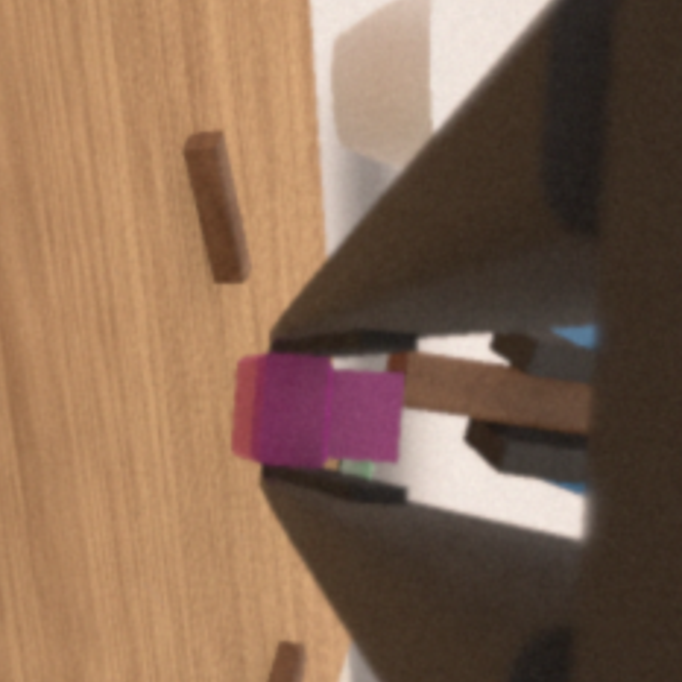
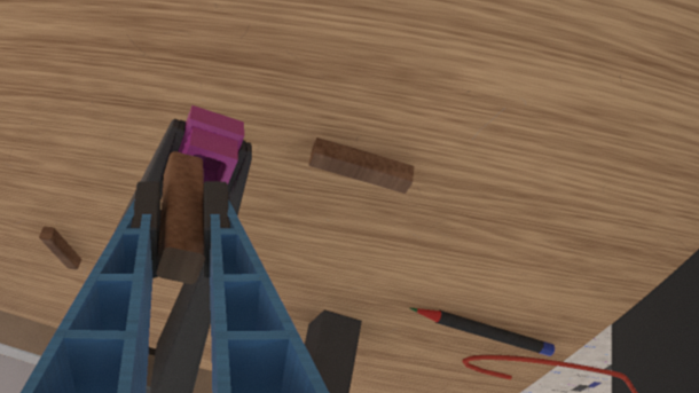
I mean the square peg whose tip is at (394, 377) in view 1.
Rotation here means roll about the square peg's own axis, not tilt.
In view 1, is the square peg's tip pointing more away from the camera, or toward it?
Toward
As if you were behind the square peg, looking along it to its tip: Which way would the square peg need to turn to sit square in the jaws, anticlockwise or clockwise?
Anticlockwise
